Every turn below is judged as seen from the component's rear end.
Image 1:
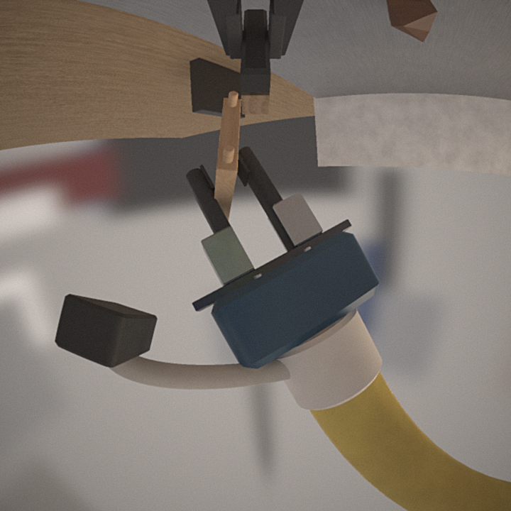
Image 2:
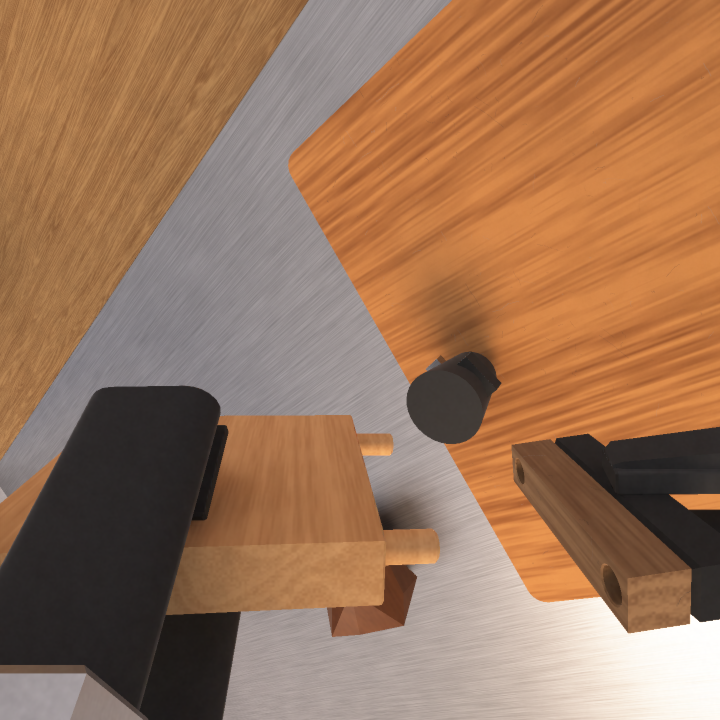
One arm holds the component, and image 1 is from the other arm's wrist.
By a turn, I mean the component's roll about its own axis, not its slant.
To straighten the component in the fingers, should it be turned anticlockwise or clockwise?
Clockwise
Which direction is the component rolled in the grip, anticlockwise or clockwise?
Anticlockwise
